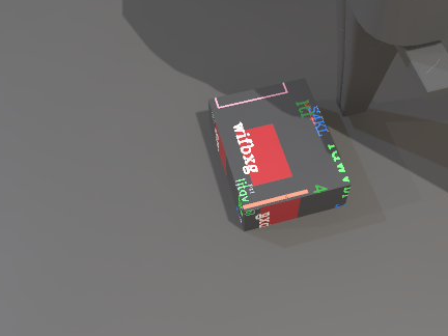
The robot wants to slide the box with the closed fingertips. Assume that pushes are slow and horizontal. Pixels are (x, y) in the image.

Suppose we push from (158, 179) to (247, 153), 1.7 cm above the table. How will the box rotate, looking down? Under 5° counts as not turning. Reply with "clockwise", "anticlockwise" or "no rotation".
no rotation
